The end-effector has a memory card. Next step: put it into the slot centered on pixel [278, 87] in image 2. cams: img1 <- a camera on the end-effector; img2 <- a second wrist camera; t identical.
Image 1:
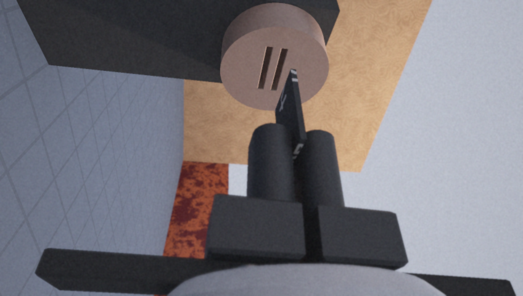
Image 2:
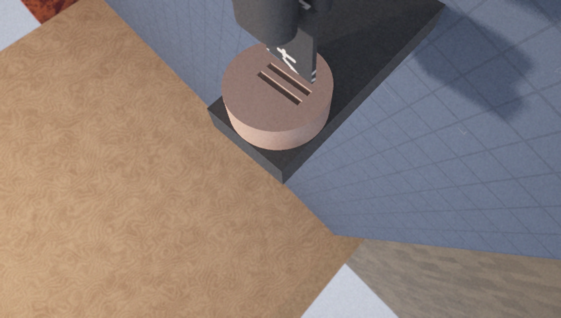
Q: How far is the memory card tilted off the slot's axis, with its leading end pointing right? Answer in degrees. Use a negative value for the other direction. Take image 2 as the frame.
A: 2
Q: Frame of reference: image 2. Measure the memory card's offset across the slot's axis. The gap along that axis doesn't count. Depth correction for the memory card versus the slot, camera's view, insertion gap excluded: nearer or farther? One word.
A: farther
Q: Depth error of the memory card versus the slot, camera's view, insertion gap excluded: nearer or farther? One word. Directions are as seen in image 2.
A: nearer
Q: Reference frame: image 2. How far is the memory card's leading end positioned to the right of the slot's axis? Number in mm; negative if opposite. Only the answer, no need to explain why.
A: 5.2
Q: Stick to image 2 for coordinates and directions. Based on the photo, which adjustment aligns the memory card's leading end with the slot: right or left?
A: Left
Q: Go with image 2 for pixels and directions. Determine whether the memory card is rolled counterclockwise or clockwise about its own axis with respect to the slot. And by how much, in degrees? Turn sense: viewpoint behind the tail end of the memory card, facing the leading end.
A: 3° clockwise
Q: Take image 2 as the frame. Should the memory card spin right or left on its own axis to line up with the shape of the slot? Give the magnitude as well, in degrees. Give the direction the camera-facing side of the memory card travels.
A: 3° right
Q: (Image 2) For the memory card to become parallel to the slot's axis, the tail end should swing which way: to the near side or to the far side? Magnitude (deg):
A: 1° to the far side
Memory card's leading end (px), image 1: [284, 91]
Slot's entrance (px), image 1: [278, 71]
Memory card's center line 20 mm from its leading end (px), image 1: [289, 131]
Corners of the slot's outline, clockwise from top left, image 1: [281, 48], [287, 49], [276, 90], [270, 89]
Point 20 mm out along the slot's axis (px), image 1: [281, 103]
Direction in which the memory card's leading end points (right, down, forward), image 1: [-0.05, -0.83, 0.56]
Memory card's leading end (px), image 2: [290, 65]
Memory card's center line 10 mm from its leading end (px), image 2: [289, 46]
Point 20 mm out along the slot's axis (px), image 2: [276, 56]
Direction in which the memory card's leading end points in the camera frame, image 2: [0.07, 0.40, 0.91]
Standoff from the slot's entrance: 20.0 mm
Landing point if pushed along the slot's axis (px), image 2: [291, 96]
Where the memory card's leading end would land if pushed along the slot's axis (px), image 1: [281, 58]
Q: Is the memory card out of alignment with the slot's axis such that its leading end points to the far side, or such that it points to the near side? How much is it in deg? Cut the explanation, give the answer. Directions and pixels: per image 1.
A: 1° to the near side
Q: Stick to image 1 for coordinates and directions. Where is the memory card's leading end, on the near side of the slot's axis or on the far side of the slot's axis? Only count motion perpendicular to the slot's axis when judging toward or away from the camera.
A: Near side
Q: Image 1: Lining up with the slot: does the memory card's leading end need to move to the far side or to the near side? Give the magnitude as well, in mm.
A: 7.0 mm to the far side
